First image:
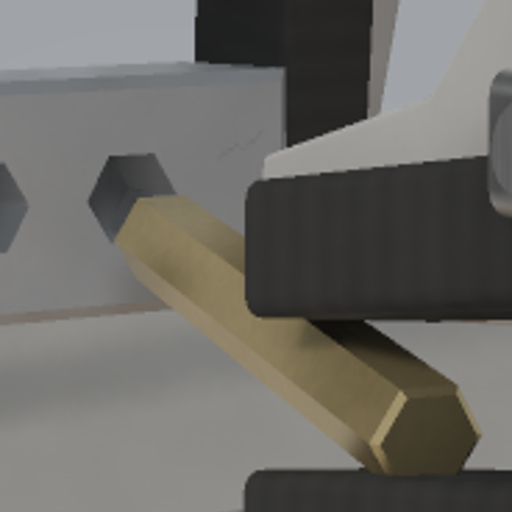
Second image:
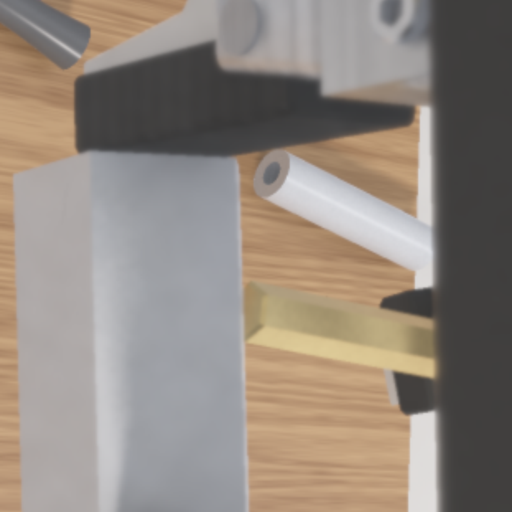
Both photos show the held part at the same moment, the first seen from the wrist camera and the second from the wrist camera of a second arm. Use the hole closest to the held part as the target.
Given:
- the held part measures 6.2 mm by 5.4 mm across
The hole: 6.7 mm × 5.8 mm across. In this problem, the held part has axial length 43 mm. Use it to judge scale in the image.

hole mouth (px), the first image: [132, 198]
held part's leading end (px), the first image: [158, 235]
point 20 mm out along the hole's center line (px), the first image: [280, 223]
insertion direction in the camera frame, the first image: [-0.46, -0.14, 0.88]
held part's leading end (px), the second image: [245, 310]
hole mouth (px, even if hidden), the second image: [201, 296]
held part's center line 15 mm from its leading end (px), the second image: [353, 332]
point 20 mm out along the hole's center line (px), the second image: [369, 296]
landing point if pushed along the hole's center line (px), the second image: [191, 311]
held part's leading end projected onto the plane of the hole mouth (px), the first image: [116, 227]

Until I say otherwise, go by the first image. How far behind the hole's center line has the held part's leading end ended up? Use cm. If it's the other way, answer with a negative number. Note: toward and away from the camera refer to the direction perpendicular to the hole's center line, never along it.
-0.08

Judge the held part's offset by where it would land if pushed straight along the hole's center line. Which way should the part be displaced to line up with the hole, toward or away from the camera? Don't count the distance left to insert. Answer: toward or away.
away

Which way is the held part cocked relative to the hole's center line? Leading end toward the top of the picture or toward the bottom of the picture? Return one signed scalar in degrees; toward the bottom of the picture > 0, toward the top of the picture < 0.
-10

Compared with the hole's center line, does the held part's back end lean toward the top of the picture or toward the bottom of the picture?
down

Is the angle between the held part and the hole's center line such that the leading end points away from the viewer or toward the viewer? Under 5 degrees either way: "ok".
away

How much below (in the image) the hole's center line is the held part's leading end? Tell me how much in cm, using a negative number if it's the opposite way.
+0.21

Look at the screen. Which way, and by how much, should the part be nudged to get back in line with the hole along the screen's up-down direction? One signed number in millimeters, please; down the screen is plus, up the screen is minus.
-2.1 mm

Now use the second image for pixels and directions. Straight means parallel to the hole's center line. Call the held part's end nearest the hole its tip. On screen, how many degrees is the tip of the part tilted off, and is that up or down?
9°, up

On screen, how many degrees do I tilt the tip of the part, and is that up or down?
9°, down
